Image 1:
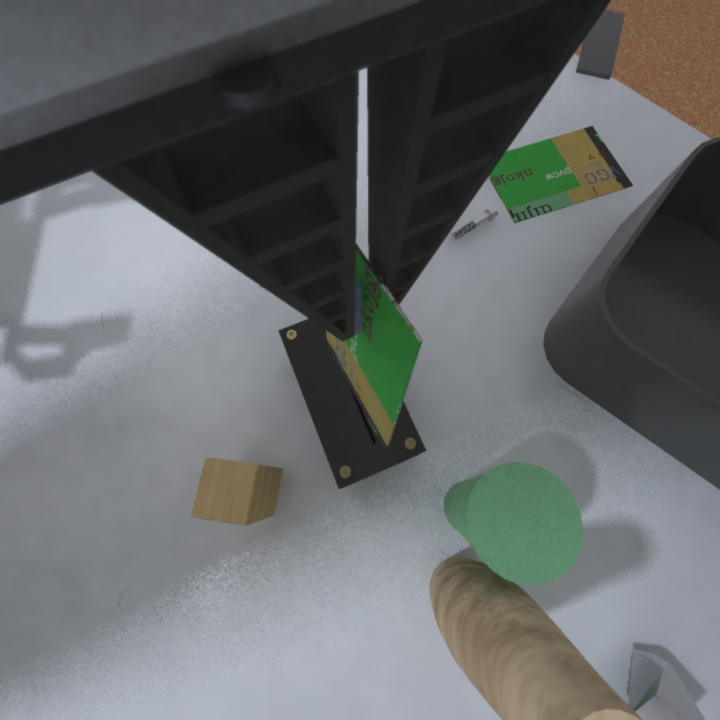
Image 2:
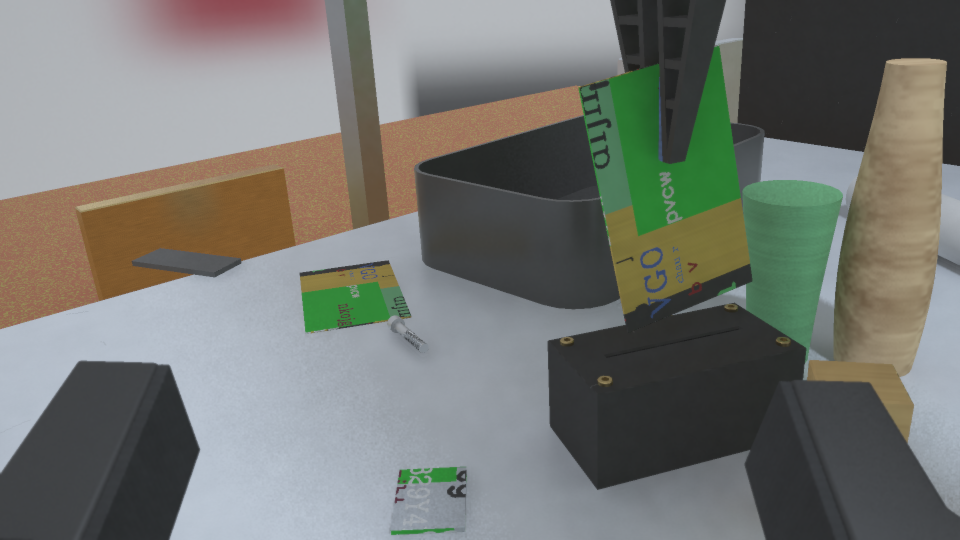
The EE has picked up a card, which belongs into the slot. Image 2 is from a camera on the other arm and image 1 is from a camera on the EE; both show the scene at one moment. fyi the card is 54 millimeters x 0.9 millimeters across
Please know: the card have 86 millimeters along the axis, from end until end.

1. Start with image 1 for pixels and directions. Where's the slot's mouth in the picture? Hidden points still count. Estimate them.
[351, 388]
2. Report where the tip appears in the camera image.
[355, 395]
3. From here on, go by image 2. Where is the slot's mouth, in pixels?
[674, 341]
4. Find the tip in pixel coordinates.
[691, 306]
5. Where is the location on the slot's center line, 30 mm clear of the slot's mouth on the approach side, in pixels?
[677, 264]
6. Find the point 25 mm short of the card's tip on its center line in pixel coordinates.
[680, 241]
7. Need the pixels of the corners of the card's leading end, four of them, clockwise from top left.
[630, 331], [748, 282], [749, 282], [631, 331]
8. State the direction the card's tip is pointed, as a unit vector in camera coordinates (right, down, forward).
[0.24, 0.92, 0.31]
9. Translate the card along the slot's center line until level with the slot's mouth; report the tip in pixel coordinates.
[690, 338]
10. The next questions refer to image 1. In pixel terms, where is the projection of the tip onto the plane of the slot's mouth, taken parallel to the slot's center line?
[356, 400]
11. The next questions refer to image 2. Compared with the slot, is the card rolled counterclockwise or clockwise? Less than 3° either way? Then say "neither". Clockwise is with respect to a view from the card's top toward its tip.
Counterclockwise
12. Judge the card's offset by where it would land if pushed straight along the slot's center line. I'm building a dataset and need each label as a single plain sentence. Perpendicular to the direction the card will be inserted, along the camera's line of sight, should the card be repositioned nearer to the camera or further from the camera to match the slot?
It should be repositioned nearer to the camera.
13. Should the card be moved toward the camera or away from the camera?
toward the camera
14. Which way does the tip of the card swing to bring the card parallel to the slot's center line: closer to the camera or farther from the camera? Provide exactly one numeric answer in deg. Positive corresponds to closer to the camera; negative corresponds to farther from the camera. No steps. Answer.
-1
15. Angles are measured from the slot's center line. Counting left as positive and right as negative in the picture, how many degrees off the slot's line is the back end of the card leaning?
11°
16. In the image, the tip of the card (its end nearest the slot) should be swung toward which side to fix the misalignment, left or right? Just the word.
left
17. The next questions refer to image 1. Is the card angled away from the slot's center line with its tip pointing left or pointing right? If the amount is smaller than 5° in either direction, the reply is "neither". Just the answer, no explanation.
neither
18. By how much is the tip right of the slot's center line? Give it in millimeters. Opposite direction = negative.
2.1
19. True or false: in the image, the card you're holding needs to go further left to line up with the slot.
True
